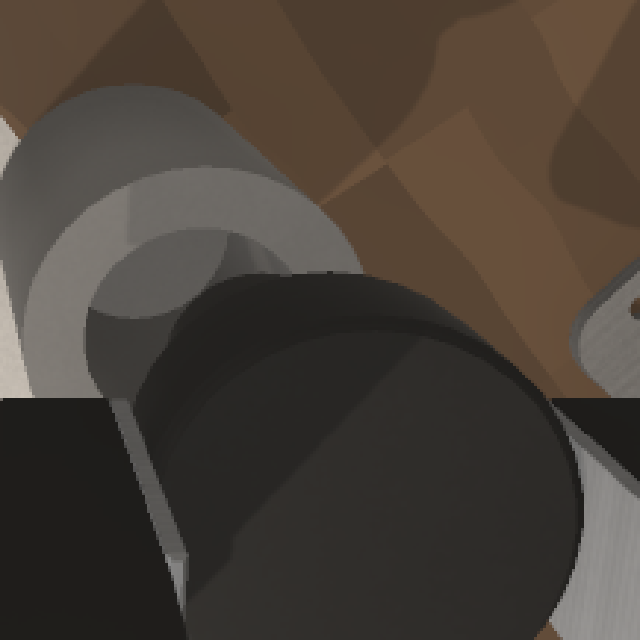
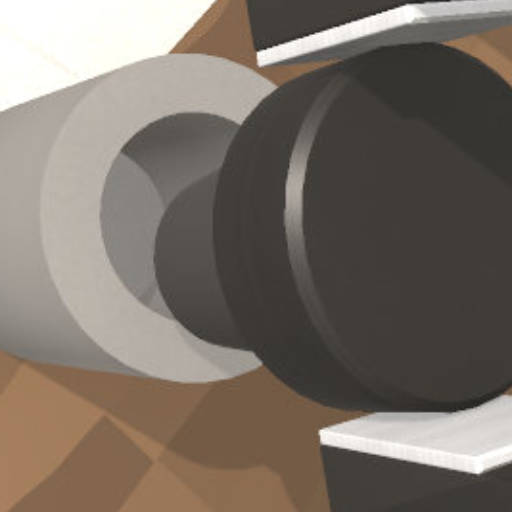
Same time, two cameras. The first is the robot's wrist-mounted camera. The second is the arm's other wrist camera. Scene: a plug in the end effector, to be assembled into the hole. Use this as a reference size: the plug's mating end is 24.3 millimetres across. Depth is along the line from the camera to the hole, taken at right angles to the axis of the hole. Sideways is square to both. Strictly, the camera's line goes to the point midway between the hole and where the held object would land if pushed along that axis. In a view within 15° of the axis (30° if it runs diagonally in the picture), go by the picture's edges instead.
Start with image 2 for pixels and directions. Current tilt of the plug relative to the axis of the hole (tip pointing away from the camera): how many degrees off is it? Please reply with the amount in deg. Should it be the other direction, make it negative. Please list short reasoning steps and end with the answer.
If it were straight, the plug would be seen about 28° from end-on
It's seen about 31° from end-on
Its rear end leans 31 - 28 = 3° farther from the camera, so its tip points closer to the camera
Final answer: -3
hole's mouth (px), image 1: [196, 335]
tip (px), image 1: [258, 363]
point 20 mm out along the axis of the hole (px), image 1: [242, 415]
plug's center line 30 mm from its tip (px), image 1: [335, 485]
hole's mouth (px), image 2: [201, 218]
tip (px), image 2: [232, 260]
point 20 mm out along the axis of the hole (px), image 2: [286, 209]
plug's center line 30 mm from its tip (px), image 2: [395, 233]
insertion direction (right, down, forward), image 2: [-0.58, 0.00, 0.82]
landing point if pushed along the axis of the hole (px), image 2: [205, 261]
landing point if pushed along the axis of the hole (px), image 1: [242, 338]
